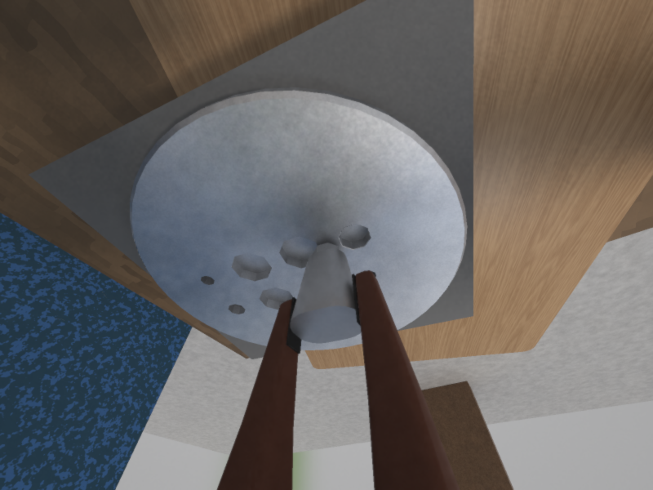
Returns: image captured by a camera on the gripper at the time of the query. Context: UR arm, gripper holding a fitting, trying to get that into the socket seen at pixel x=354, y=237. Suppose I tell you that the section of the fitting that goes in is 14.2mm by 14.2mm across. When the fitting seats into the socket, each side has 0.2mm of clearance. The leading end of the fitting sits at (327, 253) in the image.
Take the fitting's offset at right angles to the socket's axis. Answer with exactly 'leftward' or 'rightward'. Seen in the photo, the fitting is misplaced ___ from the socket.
leftward
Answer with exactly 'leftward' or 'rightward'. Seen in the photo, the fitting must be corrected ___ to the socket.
rightward
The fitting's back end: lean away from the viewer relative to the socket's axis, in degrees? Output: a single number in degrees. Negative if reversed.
0
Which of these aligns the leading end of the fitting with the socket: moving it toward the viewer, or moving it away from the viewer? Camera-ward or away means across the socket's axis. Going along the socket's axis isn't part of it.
Toward
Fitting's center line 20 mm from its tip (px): (327, 282)
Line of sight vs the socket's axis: 38°
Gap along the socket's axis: 1 mm
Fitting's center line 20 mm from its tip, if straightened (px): (327, 282)
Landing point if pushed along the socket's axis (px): (327, 252)
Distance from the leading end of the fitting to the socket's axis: 16 mm
